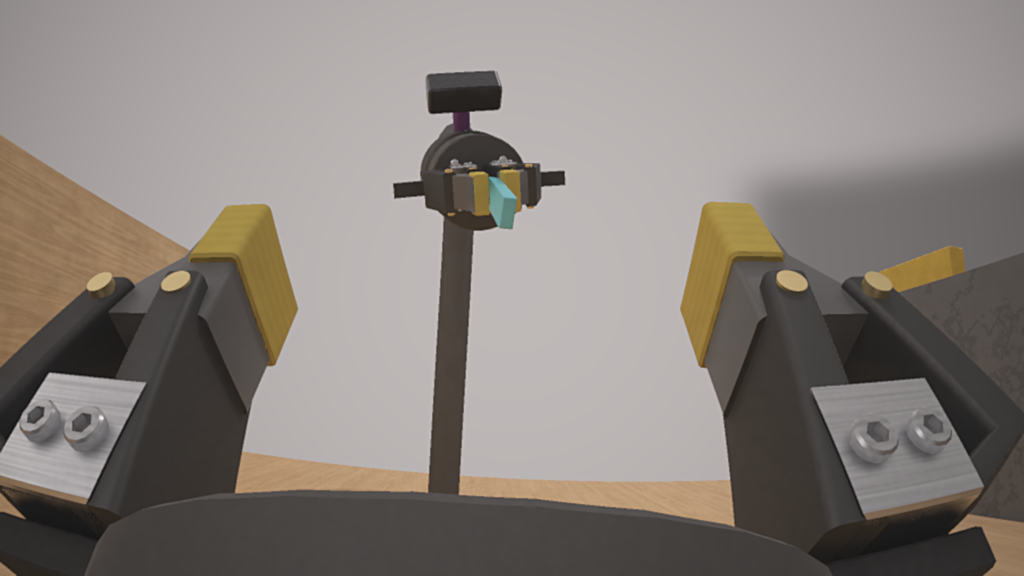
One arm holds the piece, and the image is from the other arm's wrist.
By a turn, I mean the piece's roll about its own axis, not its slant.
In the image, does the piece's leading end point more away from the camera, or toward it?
toward
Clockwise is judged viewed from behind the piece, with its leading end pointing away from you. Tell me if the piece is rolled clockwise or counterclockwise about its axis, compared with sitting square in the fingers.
counterclockwise
